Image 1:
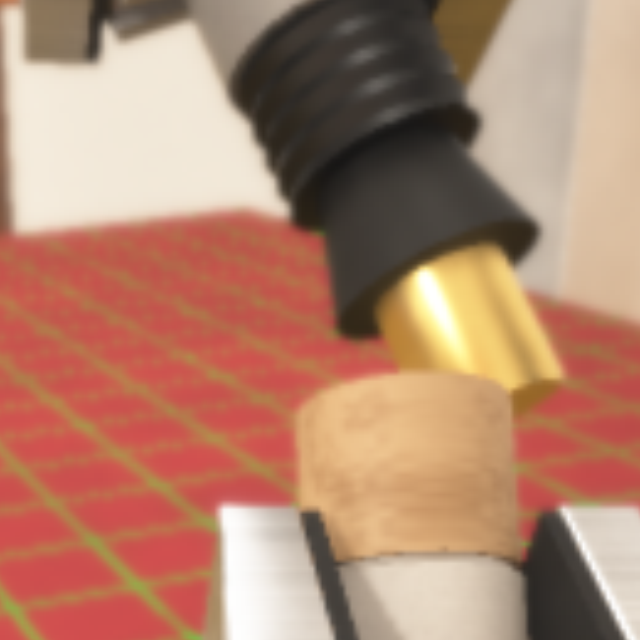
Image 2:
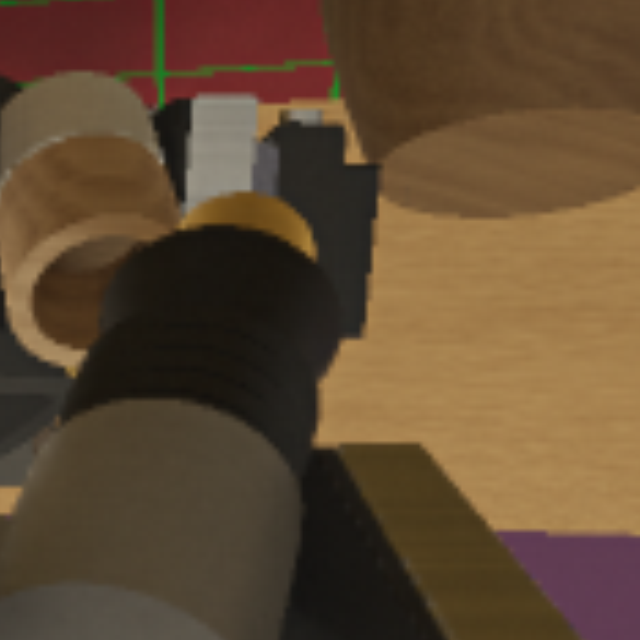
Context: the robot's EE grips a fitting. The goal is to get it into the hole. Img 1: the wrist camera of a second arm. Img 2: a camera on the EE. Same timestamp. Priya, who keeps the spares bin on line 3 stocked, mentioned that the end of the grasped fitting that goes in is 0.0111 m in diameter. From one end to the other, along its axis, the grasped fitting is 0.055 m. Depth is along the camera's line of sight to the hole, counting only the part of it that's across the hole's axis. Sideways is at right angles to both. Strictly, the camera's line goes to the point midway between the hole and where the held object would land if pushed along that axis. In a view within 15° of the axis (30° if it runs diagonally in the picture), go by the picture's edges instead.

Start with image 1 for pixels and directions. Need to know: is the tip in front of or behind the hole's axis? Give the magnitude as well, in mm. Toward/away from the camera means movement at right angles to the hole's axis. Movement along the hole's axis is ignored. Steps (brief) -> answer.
Image 1: tip at (498, 412), hole at (400, 410)
Image 2: tip at (241, 250), hole at (101, 294)
Let g be the gap along the axis, d the offset away from image 1's camera, and s the offset to the right in image 1
s ≈ 7.3 mm
In image 1 it looks -1.0 mm out along the axis: 0.94 g - 0.33 d + 0.01 s = -1.0
In image 2 it looks 11.3 mm across the axis (right is positive): 0.66 d + 0.75 s = 11.3
Solving: g = 2.0 mm, d = 8.8 mm
=> Behind, 8.8 mm
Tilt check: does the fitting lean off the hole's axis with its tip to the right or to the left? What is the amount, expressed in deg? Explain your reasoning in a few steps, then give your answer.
Tip at (498, 412)
30 mm back along its center line: (350, 103)
If it were straight, that would be at (474, 76)
The difference has a component of 125.9 px to the left
At about 12.36 px/mm, that's 125.9 / 12.36 = 10.2 mm
Its tail end leans asin(10.2 / 30) = 20° that way, so its tip points to the right
=> Right, 20°
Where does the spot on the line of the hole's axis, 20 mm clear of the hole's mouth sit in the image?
(386, 170)
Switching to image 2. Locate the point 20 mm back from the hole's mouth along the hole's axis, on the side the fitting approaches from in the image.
(138, 444)
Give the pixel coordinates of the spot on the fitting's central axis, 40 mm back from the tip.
(146, 549)
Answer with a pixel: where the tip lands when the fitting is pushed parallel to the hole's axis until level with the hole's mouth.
(236, 237)
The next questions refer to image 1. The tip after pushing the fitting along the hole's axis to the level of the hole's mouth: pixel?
(500, 435)
